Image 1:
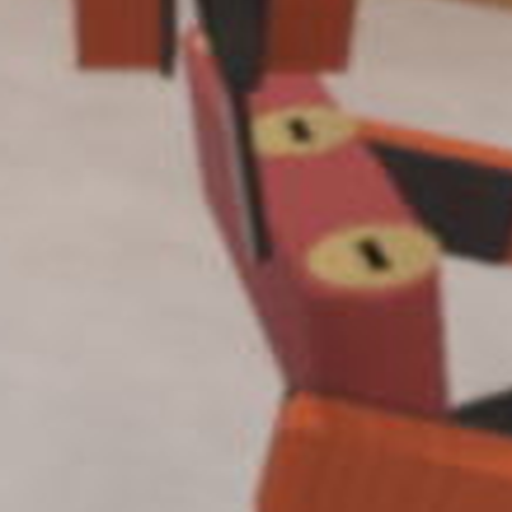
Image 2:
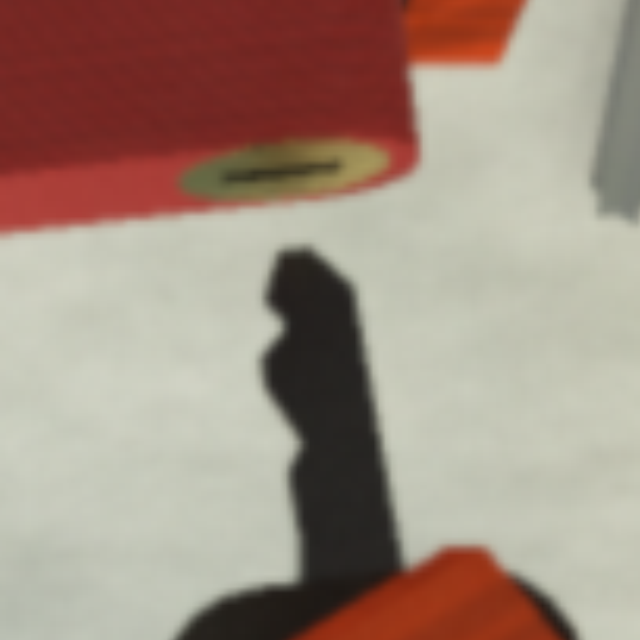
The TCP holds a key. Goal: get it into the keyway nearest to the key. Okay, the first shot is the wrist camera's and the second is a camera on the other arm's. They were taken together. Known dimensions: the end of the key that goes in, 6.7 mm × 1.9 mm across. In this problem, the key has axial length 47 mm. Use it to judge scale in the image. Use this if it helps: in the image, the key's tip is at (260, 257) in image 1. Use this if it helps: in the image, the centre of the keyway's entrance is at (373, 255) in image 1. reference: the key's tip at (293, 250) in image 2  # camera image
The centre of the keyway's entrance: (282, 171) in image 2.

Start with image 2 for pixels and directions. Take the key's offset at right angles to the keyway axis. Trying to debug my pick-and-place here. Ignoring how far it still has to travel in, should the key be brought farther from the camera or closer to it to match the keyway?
Closer
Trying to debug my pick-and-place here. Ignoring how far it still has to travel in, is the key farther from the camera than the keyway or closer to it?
Farther
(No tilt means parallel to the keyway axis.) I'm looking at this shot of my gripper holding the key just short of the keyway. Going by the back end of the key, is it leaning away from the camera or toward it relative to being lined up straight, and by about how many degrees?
Away from the camera, 2.1°
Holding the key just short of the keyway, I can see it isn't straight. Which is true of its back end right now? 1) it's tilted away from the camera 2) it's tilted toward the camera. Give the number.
1
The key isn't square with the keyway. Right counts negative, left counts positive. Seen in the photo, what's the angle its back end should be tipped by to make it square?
3.0°
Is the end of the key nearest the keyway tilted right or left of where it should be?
left
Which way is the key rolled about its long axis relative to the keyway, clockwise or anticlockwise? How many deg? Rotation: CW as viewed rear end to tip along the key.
2.0 deg clockwise
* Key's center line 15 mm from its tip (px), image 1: (238, 122)
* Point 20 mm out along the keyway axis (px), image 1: (355, 69)
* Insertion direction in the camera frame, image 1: [0.17, 0.87, 0.46]
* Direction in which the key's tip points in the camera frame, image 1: [0.20, 0.84, 0.51]
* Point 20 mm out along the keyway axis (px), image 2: (320, 493)
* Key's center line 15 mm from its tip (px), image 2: (332, 477)
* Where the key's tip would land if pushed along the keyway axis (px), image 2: (289, 216)
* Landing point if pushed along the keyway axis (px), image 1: (263, 278)
